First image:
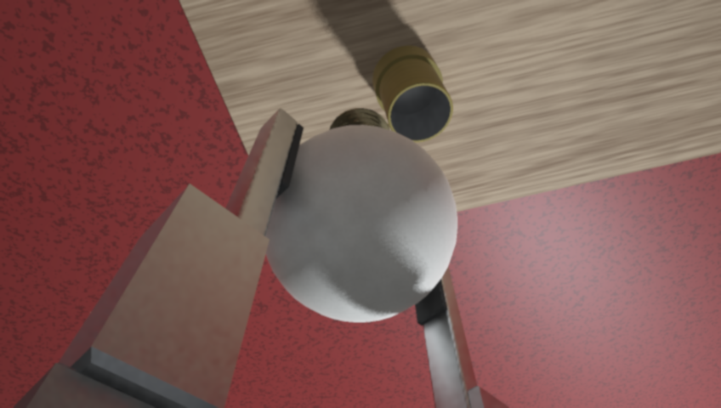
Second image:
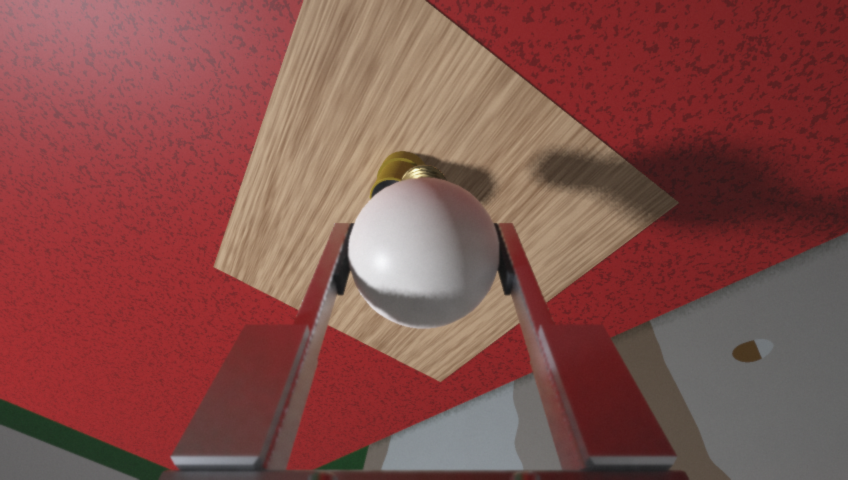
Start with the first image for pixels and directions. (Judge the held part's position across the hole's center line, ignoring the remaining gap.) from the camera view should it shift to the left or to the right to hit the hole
to the right
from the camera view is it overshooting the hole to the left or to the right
to the left
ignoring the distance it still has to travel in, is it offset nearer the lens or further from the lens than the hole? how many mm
nearer the lens, 10.4 mm
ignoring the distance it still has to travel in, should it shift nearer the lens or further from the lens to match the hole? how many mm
further from the lens, 10.4 mm
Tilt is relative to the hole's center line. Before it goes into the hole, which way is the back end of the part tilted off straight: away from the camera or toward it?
The back end is tilted 6.4° toward the camera.
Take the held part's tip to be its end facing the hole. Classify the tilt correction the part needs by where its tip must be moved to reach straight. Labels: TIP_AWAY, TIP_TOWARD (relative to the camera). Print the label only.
TIP_TOWARD
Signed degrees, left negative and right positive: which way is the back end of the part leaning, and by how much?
-4.0°
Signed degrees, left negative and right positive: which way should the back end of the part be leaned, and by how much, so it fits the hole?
+4.0°
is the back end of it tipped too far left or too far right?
left
